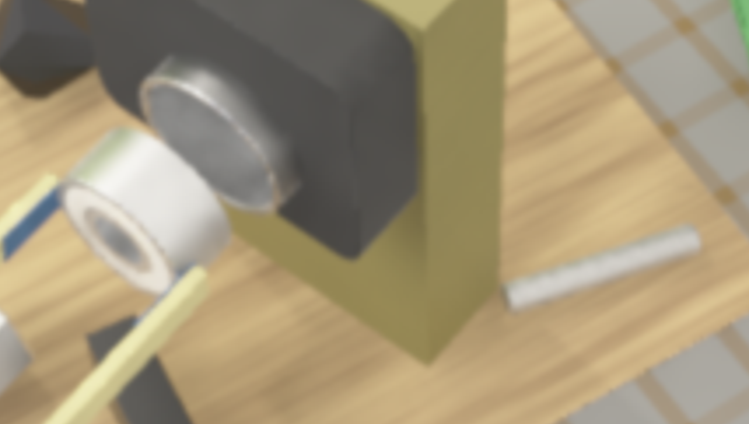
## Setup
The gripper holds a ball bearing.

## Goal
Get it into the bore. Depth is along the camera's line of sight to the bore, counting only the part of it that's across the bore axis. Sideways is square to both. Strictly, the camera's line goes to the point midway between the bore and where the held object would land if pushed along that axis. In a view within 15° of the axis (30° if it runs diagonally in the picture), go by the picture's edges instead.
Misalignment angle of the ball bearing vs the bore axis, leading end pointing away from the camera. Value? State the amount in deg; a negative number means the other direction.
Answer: 0

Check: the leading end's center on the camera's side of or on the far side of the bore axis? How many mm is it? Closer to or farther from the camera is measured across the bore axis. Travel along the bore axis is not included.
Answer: Can't tell exactly from this view: somewhere between 4.0 mm to the camera's side and 7.0 mm to the far side. I'd look again from closer, or from another side.
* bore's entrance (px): [208, 148]
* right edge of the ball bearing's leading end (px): [227, 246]
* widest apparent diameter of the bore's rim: 163 px
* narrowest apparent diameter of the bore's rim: 61 px
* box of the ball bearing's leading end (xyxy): [107, 127, 231, 248]
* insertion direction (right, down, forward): [0.63, -0.64, 0.44]
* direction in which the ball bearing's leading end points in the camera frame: [0.63, -0.64, 0.44]
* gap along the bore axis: 16.4 mm
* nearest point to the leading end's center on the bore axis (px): [168, 188]
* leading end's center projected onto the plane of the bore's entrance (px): [208, 148]
